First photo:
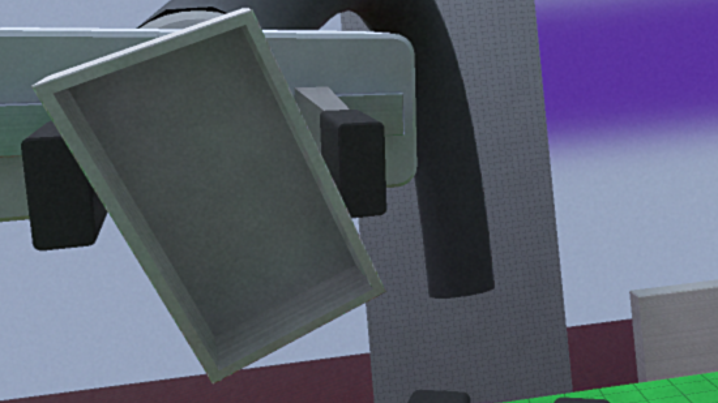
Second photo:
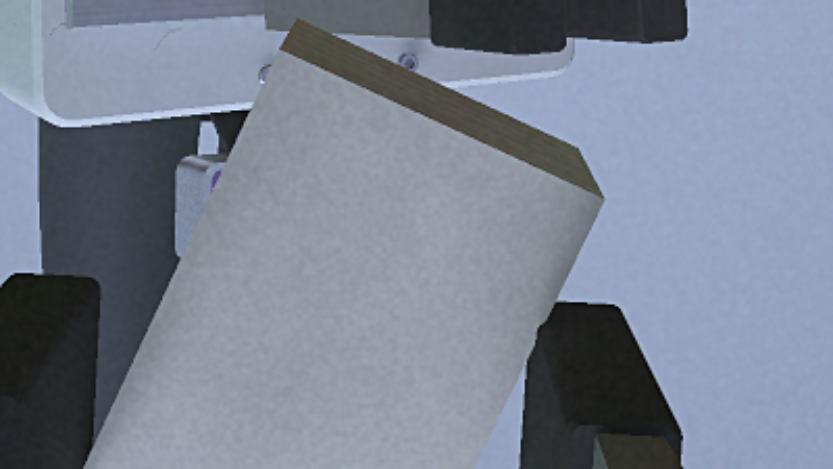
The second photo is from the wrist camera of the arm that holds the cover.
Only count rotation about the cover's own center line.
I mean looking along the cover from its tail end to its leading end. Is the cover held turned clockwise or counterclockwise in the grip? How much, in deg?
Clockwise, 21 deg
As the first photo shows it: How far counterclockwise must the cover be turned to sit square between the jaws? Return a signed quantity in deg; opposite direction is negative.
-21
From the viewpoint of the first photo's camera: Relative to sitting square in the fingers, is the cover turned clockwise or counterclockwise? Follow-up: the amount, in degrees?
Counterclockwise, 21 deg
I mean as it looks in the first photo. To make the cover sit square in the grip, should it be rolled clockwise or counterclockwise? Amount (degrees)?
Clockwise, 21 deg
